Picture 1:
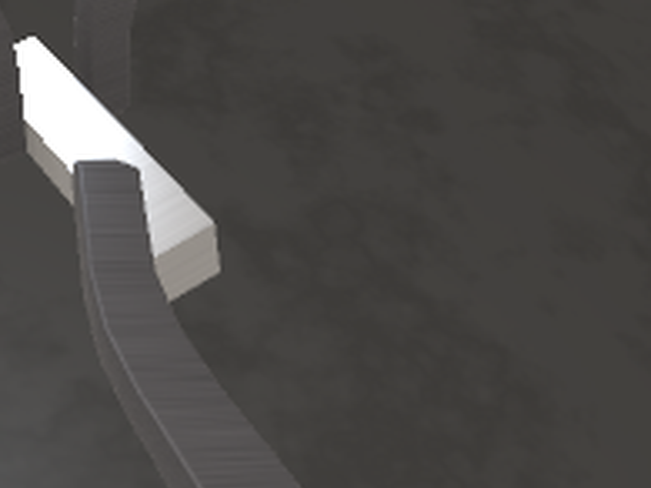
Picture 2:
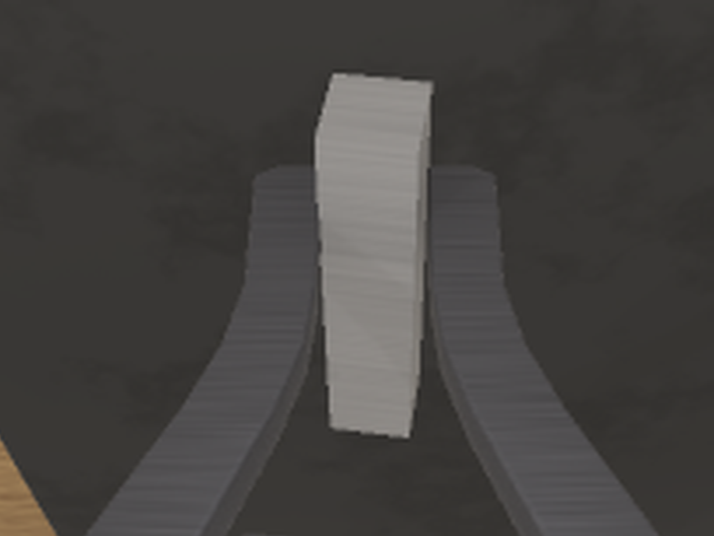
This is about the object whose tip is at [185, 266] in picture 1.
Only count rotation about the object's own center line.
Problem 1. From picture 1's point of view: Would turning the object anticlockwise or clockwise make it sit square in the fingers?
Clockwise

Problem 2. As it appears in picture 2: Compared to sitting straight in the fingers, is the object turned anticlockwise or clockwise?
Clockwise
